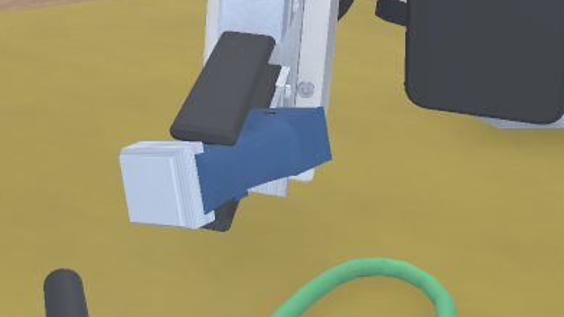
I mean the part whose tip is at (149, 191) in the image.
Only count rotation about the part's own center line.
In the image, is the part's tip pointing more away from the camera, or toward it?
Toward
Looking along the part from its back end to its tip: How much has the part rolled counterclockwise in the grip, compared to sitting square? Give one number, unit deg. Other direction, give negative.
-18
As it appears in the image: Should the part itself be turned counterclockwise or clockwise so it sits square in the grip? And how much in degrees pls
Clockwise, 18 degrees
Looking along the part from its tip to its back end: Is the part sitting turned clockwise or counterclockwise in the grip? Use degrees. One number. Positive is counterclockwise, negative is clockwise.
18
